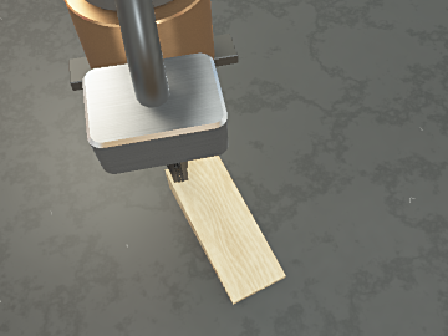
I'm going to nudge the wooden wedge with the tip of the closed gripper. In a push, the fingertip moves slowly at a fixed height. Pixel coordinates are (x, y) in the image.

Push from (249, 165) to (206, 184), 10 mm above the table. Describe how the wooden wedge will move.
It slides, and turns counterclockwise by about 20° (seen from above).
